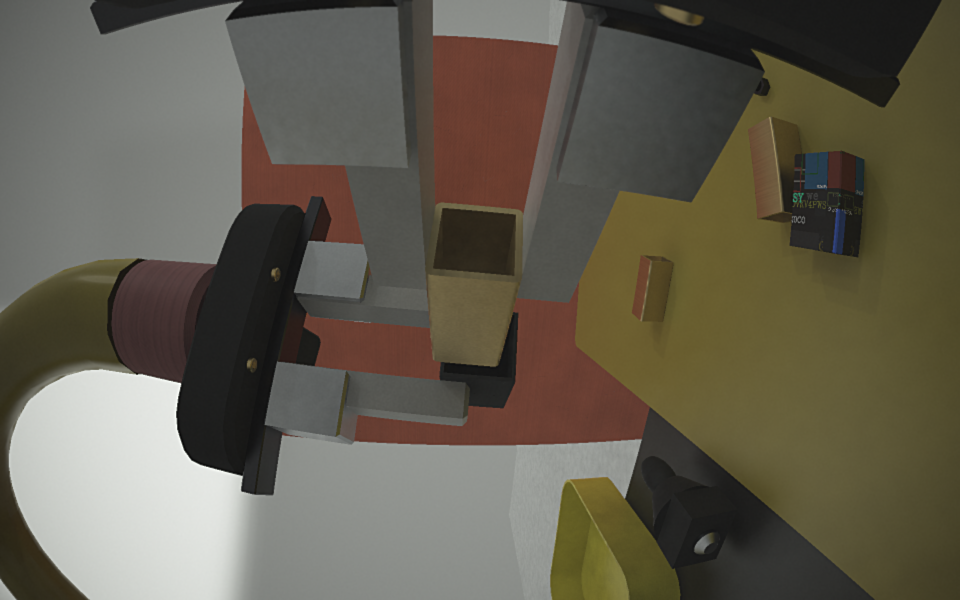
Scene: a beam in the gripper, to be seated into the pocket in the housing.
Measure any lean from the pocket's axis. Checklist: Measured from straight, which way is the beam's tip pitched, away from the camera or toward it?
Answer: The tip is pitched 5° toward the camera.
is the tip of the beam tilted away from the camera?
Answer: no
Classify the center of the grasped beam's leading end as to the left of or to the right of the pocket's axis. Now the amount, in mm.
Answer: 4.0 mm left
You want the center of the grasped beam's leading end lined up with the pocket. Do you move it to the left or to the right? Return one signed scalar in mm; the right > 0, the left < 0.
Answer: 4.0
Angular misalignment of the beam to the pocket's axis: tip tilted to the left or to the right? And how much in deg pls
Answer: 1° left
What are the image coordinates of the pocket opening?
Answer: [480, 343]
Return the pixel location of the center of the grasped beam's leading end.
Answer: [468, 333]
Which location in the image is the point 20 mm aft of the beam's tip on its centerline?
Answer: [471, 301]
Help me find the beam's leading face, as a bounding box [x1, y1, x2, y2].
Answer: [431, 302, 502, 367]
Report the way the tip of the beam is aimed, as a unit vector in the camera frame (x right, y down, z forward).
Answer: [-0.06, 0.50, 0.86]
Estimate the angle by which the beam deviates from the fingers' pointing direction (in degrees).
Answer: 0
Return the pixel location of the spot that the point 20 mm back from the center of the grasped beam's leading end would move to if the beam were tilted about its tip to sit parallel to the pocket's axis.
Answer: [468, 307]
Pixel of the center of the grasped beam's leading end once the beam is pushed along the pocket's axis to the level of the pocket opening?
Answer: [467, 343]
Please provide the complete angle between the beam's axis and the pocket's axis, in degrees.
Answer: 5
